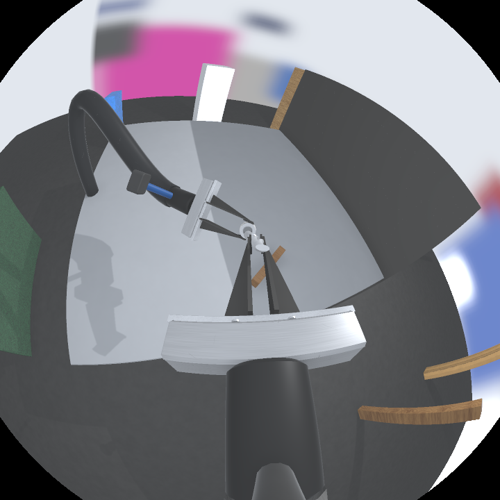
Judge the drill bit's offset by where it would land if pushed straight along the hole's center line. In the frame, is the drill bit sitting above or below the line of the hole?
Below

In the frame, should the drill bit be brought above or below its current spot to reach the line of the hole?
Above

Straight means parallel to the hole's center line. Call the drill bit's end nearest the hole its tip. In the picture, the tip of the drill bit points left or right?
left

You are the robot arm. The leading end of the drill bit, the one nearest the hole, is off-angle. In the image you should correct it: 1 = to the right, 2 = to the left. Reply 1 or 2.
1
